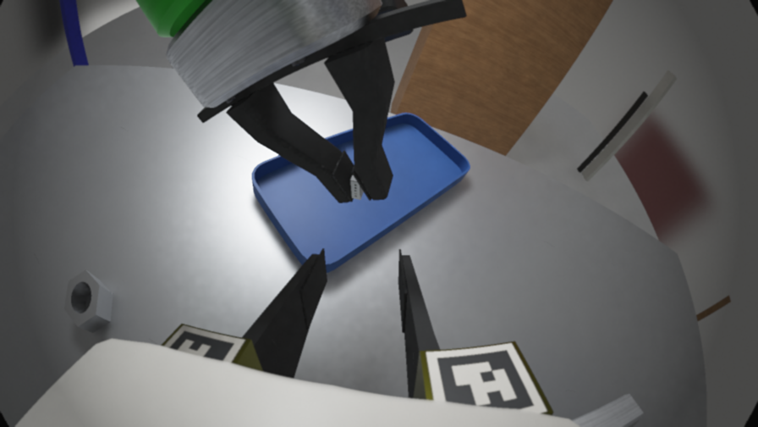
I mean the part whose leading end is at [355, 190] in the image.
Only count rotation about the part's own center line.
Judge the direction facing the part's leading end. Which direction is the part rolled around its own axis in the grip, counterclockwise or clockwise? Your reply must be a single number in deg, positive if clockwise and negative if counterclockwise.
25
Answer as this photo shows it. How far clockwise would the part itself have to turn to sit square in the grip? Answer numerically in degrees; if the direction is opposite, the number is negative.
-25
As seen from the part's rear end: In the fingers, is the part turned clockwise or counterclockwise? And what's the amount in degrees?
counterclockwise, 25°
